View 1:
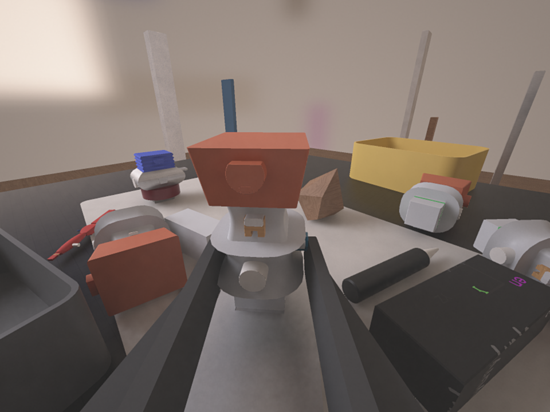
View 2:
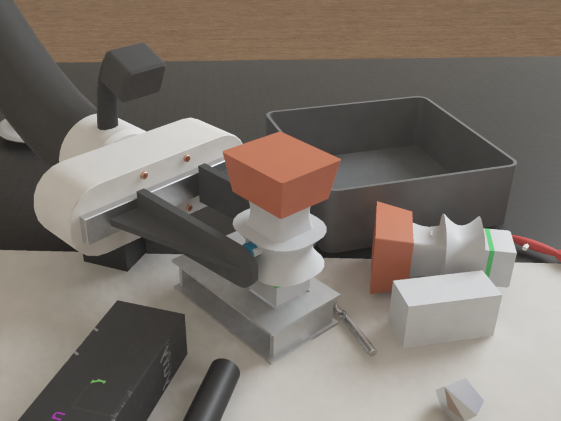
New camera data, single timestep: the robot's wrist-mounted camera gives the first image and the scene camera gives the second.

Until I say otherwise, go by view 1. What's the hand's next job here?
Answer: It's lined up and straight, so slide it straight in.
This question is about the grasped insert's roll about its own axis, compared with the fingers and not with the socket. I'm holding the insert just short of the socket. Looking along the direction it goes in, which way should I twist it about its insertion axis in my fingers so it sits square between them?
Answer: Counterclockwise
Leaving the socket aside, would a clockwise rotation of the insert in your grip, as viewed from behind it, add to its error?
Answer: Yes
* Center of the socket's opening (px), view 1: [262, 293]
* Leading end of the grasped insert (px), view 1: [262, 291]
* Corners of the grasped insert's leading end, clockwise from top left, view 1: [246, 275], [285, 278], [283, 310], [236, 307]
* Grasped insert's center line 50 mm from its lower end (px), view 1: [260, 212]
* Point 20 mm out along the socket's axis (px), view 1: [261, 265]
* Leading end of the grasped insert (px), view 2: [278, 288]
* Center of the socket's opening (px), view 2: [278, 289]
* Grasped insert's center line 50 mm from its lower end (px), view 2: [279, 213]
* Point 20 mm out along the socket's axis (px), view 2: [278, 261]
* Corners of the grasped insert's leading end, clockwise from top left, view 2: [248, 286], [279, 271], [307, 289], [276, 306]
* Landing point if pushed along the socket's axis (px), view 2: [278, 290]
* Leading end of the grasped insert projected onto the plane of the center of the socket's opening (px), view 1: [262, 293]
